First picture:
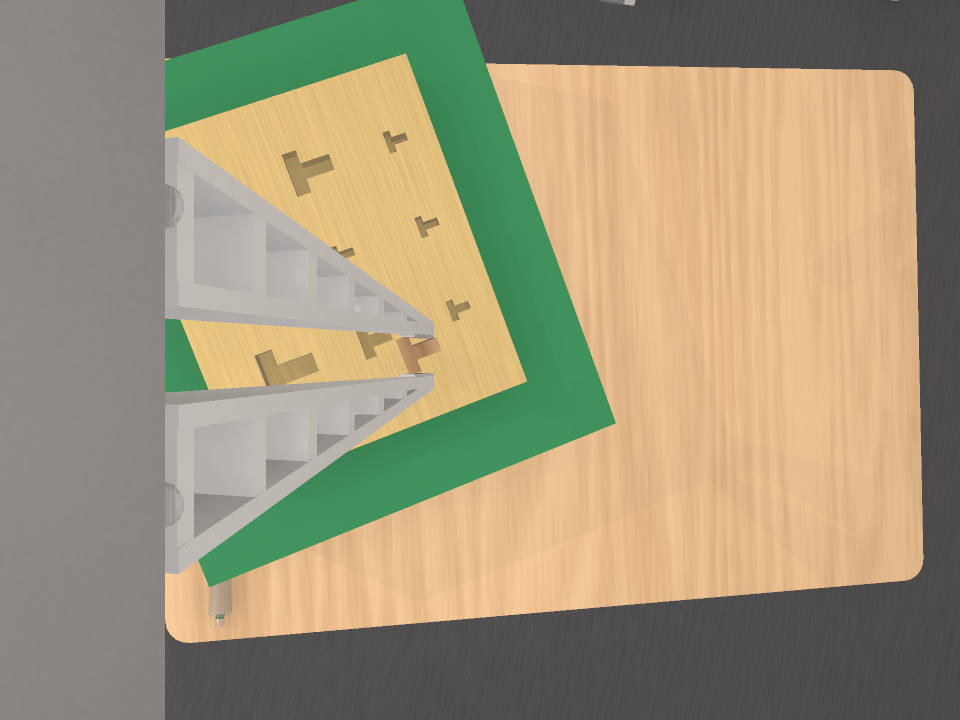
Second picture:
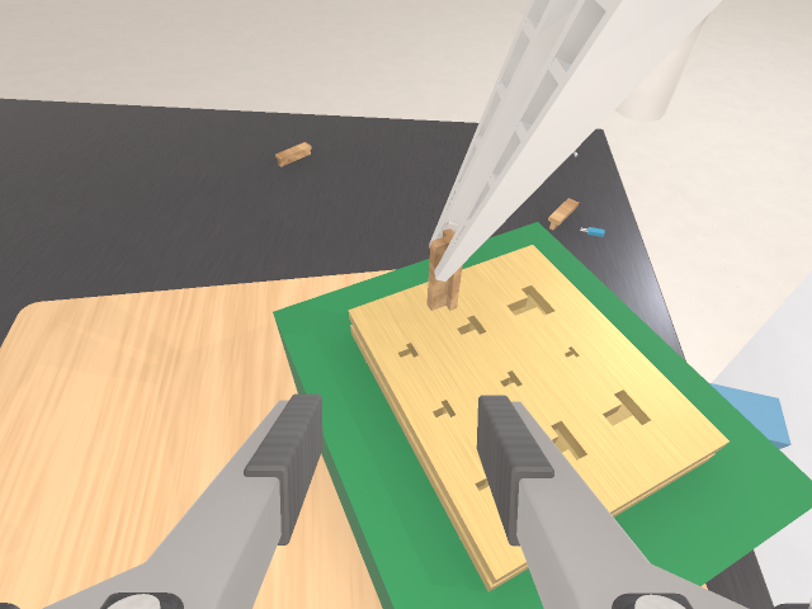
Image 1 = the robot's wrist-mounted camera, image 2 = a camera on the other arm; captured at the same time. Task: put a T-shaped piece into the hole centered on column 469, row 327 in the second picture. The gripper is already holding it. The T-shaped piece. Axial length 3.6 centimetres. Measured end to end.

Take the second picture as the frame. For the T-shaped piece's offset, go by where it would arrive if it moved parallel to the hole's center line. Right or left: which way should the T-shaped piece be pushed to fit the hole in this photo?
It should be pushed to the right.
